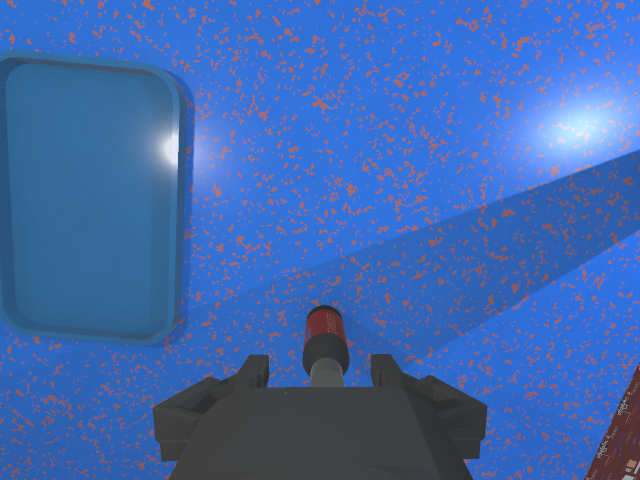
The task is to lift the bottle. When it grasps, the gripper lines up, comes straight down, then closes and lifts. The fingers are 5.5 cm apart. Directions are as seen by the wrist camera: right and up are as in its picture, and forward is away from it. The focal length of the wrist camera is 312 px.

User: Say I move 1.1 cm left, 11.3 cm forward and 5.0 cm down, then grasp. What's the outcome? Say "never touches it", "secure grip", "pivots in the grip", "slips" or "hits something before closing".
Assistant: hits something before closing

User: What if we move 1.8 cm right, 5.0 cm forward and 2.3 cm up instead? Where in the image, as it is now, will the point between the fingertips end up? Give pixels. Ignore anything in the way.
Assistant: (345, 303)

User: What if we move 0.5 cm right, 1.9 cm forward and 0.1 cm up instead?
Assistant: (328, 350)

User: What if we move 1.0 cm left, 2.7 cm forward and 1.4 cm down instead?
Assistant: (303, 370)

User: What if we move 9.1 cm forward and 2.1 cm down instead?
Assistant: (319, 346)

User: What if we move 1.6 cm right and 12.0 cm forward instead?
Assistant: (337, 313)

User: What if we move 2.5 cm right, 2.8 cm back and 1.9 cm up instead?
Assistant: (374, 348)

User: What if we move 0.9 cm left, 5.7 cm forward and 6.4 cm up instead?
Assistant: (308, 245)

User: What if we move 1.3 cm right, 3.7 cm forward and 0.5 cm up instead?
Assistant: (339, 334)
